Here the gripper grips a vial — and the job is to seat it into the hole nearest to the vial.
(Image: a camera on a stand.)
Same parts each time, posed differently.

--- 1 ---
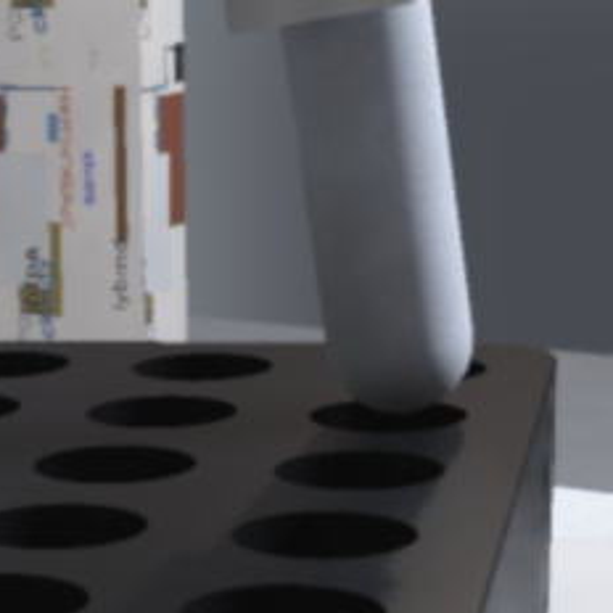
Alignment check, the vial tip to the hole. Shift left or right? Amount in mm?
left, 2 mm

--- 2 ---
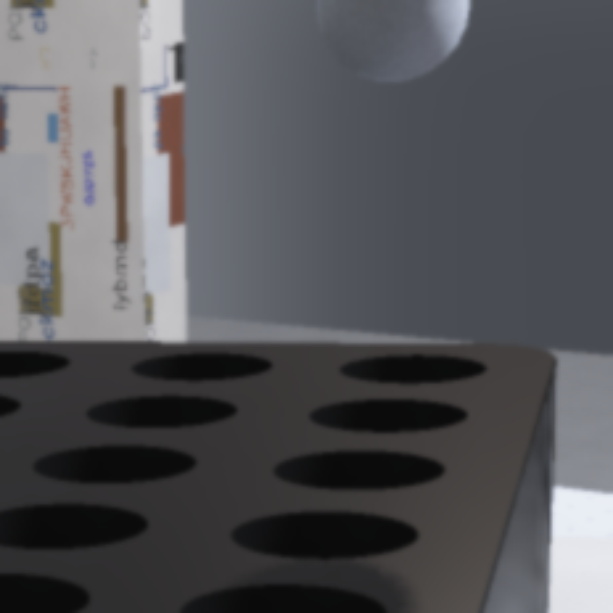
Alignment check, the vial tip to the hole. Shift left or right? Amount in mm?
0 mm

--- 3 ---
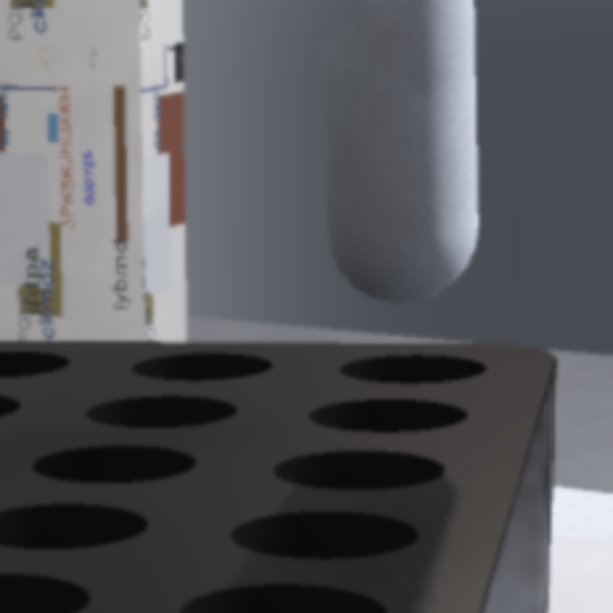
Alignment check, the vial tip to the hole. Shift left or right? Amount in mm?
left, 2 mm

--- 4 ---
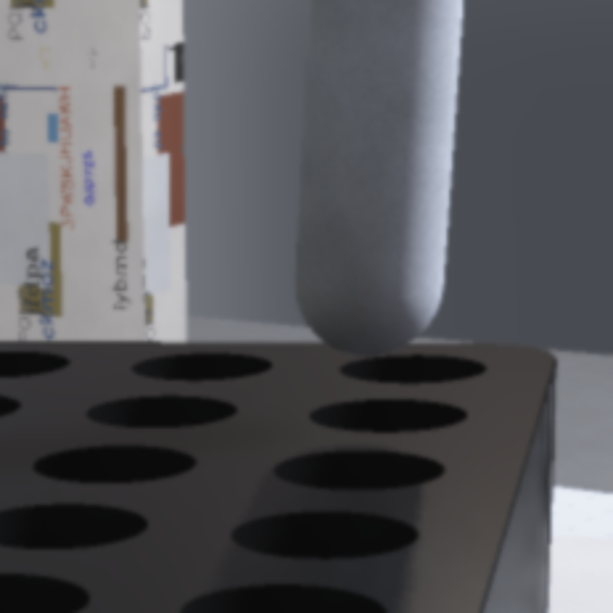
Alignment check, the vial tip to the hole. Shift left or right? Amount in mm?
right, 3 mm

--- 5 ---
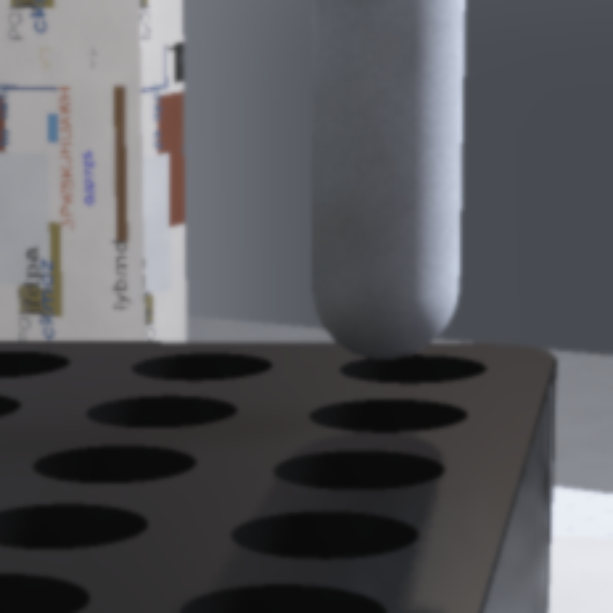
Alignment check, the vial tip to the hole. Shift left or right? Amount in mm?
0 mm

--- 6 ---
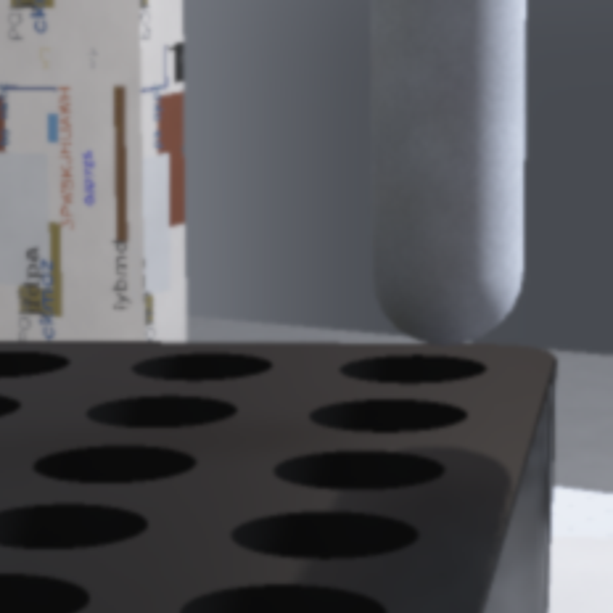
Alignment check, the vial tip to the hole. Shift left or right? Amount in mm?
left, 6 mm
